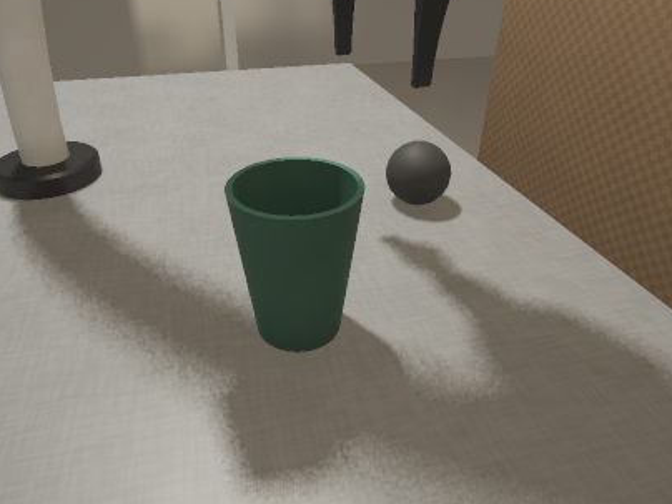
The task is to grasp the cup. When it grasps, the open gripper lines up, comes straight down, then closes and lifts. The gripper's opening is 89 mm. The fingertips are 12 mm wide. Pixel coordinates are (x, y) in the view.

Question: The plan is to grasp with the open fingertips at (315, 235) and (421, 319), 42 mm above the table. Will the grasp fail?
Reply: Yes
